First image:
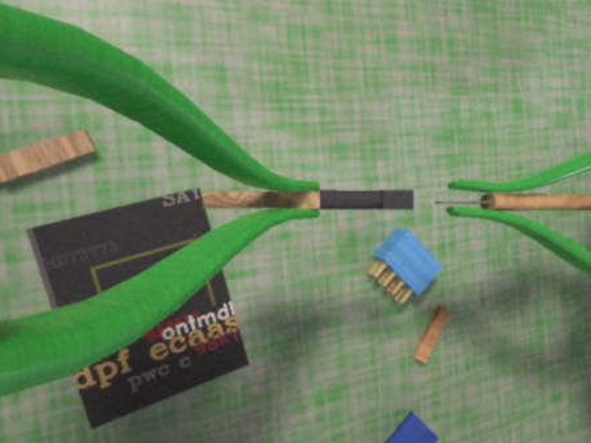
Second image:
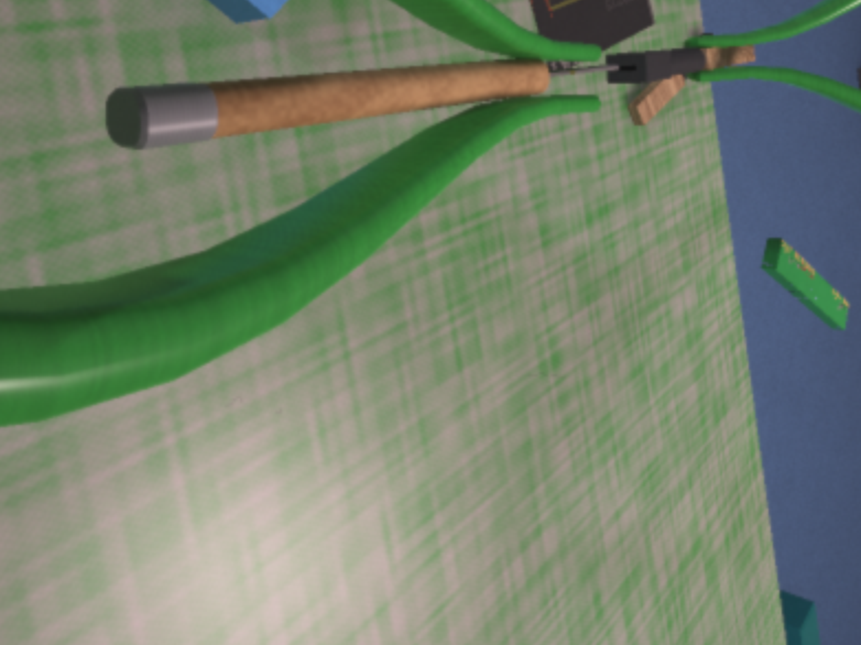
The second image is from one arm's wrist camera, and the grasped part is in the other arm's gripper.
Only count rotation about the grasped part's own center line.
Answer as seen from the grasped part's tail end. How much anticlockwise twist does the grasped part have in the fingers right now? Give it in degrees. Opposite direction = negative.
0.0
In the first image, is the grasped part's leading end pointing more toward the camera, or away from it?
away
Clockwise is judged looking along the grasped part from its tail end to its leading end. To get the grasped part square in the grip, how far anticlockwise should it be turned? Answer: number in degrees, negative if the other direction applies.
0.0
